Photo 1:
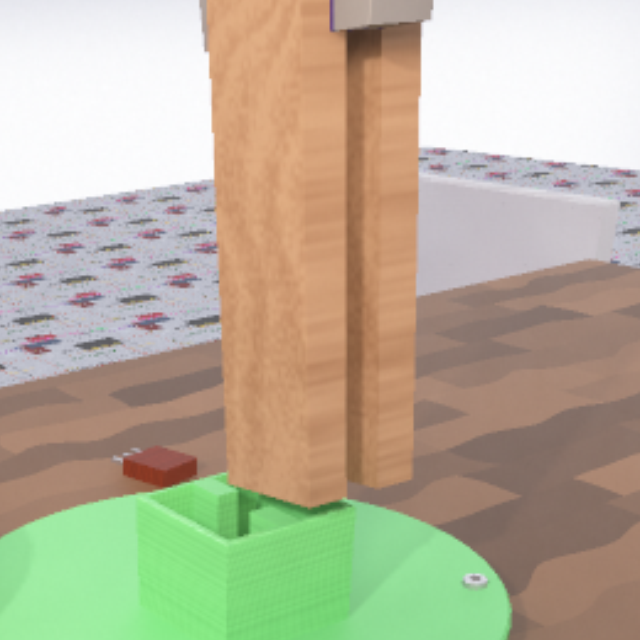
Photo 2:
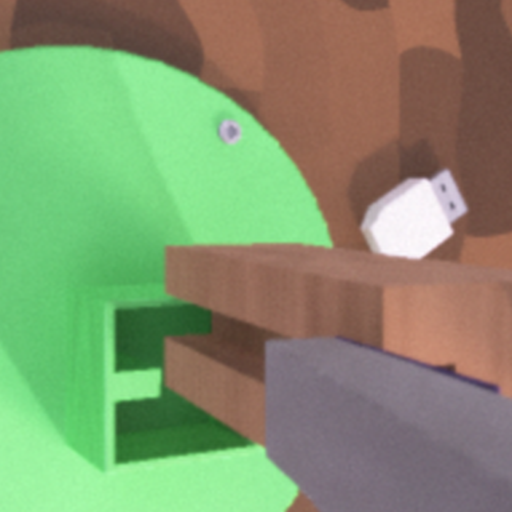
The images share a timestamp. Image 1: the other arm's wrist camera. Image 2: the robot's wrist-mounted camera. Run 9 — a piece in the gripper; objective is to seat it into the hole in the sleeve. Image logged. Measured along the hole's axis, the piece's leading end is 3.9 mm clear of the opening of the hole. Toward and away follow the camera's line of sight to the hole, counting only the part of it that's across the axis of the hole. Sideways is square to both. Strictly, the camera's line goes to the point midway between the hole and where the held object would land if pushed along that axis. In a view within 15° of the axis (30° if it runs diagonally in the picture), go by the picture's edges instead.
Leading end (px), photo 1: [318, 481]
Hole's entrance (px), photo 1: [243, 500]
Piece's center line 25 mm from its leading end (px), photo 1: [317, 372]
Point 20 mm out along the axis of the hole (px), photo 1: [245, 417]
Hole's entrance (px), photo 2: [187, 379]
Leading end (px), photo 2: [231, 311]
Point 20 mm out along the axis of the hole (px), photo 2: [225, 396]
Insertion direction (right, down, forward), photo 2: [-0.51, -0.01, 0.86]
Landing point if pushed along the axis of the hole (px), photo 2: [224, 309]
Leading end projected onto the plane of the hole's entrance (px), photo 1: [317, 497]
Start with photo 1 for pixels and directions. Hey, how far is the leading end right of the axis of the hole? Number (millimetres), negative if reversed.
17.1
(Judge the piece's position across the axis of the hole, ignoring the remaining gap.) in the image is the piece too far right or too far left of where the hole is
too far right
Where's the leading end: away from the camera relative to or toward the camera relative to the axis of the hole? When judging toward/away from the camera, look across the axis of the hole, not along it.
Away
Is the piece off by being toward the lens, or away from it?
Away from the lens, 2.6 mm.
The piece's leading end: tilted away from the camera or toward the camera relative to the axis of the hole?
Toward
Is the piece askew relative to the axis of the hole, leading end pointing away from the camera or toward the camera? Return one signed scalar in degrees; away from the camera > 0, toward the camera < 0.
-5
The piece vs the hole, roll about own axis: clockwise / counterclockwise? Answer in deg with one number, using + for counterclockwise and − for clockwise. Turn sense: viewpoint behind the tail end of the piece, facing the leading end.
0
